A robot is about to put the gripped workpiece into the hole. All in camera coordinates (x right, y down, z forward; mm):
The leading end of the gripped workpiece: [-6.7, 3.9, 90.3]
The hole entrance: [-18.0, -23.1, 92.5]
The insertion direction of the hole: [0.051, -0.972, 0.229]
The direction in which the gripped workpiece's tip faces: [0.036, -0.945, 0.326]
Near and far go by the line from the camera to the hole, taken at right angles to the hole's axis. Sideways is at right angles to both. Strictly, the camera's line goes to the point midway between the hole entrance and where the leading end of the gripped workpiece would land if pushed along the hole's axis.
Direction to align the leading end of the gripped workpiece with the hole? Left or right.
left
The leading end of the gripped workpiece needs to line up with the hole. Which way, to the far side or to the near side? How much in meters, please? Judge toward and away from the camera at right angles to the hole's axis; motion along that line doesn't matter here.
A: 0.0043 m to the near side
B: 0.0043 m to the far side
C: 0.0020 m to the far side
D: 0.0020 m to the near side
D
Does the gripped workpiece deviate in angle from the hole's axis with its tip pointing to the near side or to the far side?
far side
